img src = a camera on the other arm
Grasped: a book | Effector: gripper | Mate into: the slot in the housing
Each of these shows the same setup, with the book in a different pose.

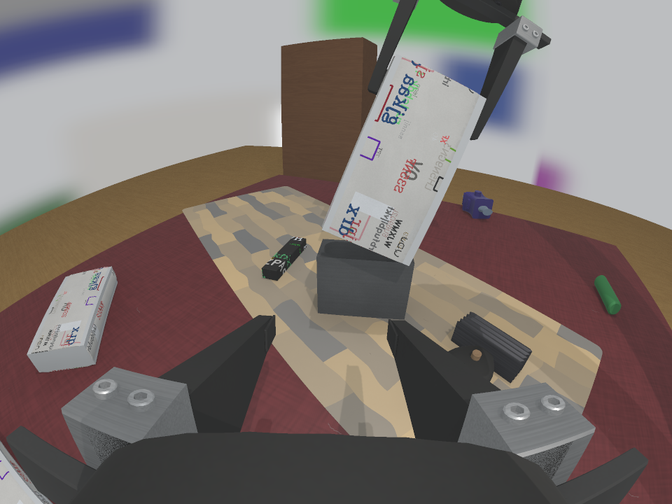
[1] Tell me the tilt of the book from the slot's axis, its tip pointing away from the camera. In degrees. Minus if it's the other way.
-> -9

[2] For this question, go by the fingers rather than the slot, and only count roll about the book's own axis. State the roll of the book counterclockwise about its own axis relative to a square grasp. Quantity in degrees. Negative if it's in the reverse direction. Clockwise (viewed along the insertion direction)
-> 0
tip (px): (365, 243)
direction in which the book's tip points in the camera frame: [-0.37, 0.86, 0.34]

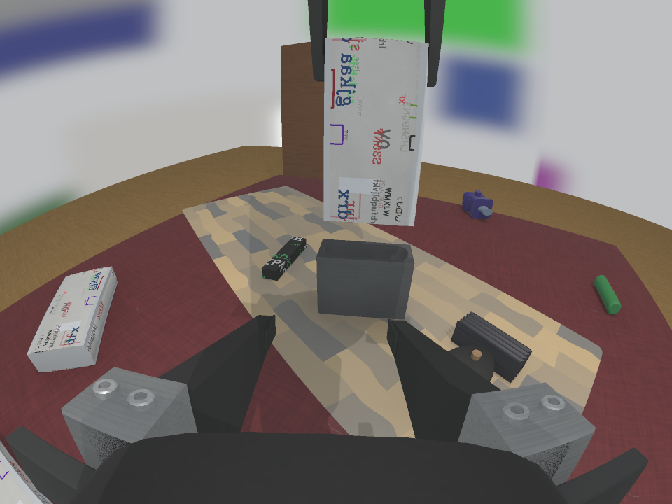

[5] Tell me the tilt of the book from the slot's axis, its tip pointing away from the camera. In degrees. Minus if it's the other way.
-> 0

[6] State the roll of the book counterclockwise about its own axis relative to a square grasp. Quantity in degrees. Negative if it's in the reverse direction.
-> 0
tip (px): (368, 217)
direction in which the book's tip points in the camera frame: [-0.02, 0.88, 0.48]

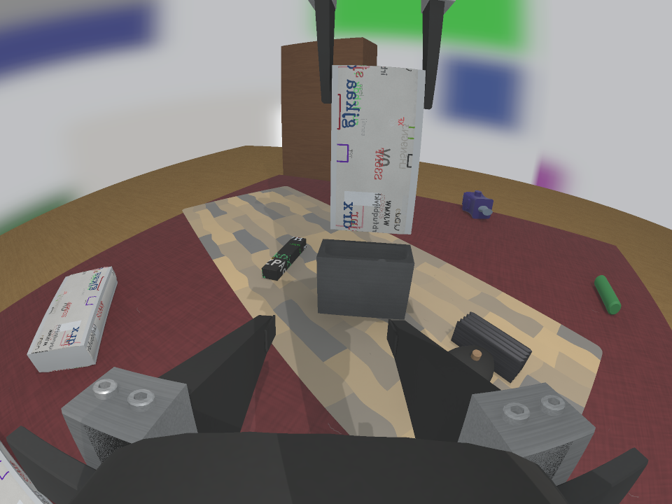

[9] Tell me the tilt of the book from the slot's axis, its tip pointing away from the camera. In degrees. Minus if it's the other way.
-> 0

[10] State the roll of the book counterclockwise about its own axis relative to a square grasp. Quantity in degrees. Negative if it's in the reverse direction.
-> 0
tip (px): (370, 226)
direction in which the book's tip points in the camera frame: [-0.02, 0.88, 0.48]

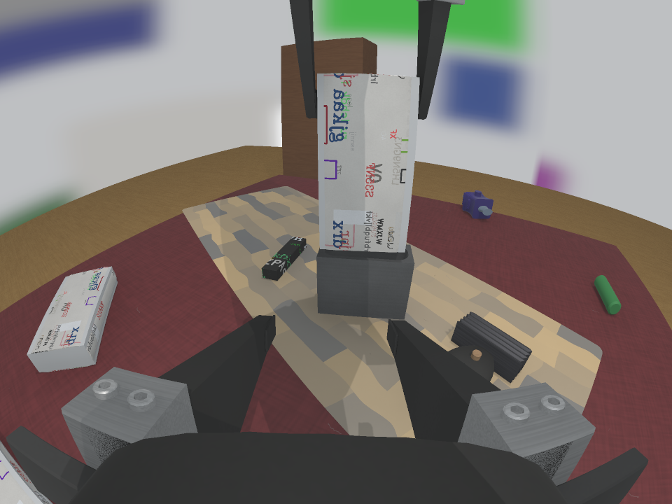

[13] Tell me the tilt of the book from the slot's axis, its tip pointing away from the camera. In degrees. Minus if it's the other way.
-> 1

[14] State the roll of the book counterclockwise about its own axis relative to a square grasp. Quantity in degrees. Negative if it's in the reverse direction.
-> -4
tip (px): (361, 244)
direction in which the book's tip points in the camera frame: [0.00, 0.87, 0.49]

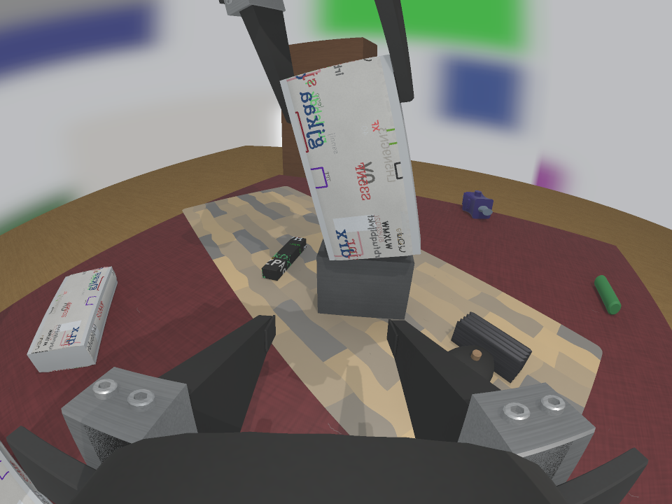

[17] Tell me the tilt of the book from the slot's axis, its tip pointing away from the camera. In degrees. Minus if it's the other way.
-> 4

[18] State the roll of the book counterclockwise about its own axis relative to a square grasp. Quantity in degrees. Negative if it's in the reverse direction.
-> 9
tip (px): (375, 249)
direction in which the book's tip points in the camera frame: [0.23, 0.84, 0.49]

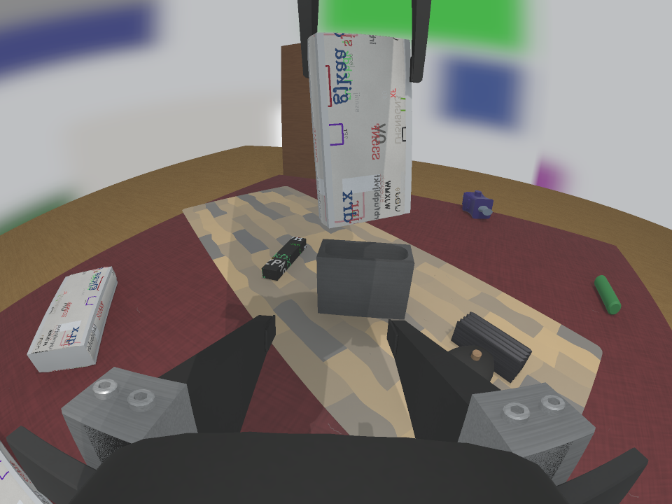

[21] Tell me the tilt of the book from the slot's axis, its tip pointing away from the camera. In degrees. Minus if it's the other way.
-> 0

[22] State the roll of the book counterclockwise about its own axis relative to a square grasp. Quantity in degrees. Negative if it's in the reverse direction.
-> 28
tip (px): (364, 215)
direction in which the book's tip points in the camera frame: [0.05, 0.88, 0.47]
